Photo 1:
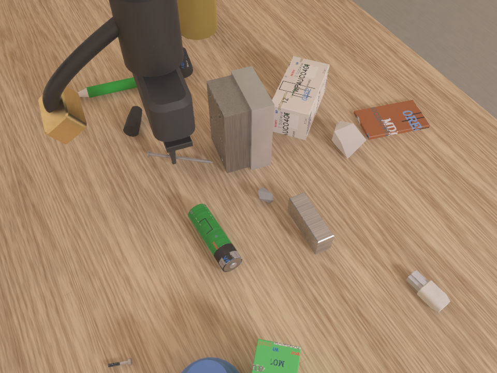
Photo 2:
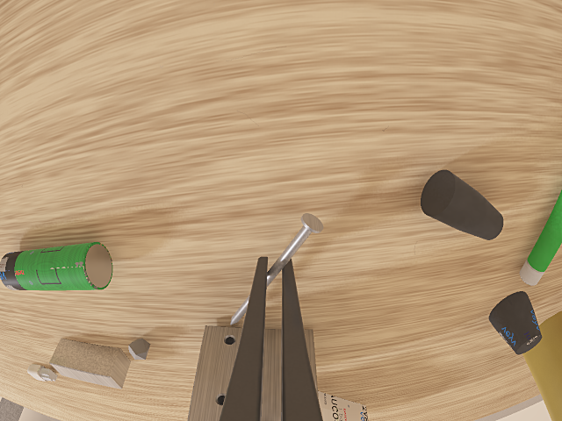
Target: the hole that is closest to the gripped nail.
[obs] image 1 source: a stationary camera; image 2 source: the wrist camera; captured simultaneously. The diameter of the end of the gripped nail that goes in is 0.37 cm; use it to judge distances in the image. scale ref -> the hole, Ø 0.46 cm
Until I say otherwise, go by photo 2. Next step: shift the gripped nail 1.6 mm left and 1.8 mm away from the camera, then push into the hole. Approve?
Not yet. That move goes the wrong way. Swing the gripped nail's rear end 25° left and 10° away from the camera, pivoting on its leading end. Move the gripped nail 1.6 mm left and 1.8 mm toward the camera. Then push it straight in.
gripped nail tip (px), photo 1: (212, 162)
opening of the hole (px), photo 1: (222, 159)
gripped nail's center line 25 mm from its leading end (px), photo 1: (190, 159)
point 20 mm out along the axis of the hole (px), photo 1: (204, 164)
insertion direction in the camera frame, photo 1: [0.94, -0.27, 0.21]
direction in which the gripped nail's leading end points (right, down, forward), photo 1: [0.99, 0.13, -0.02]
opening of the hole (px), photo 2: (229, 339)
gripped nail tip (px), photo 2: (230, 324)
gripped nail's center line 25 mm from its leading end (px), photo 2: (253, 297)
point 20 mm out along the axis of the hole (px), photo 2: (225, 315)
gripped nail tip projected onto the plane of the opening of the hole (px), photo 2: (232, 336)
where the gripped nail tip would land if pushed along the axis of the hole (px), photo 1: (222, 159)
